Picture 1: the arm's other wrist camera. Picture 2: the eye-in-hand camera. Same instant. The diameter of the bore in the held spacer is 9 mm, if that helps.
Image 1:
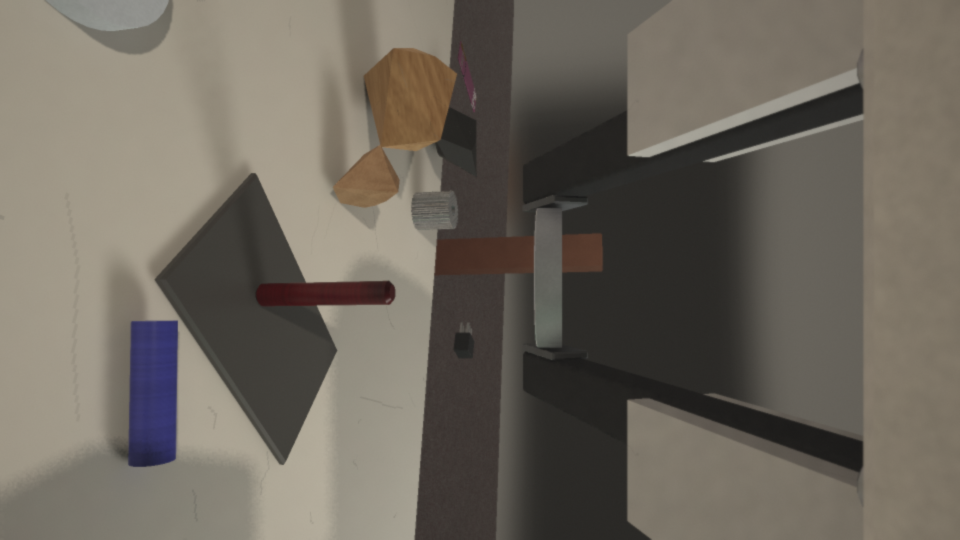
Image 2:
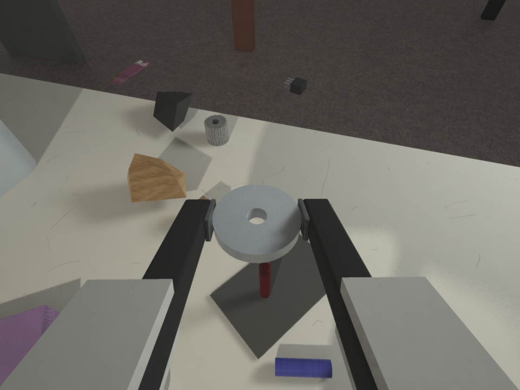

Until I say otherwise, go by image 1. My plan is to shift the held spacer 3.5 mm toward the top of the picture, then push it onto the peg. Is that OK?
Not yet. That move goes the wrong way. Swing the held spacer's tail end 4° to the near side, pivoting on its leading end. Move the held spacer 3.5 mm toward the bottom of the picture. Then guide it straight on.
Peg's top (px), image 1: (392, 292)
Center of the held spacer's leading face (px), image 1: (537, 277)
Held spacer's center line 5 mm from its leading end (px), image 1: (555, 277)
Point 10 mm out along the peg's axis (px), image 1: (424, 292)
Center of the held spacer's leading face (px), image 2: (257, 225)
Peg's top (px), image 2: (265, 266)
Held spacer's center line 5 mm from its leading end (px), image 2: (257, 218)
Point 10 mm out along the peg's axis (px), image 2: (264, 258)
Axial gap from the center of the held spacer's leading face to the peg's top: 43.6 mm
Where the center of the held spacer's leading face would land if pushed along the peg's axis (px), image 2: (258, 265)
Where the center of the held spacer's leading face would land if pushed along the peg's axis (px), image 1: (392, 280)
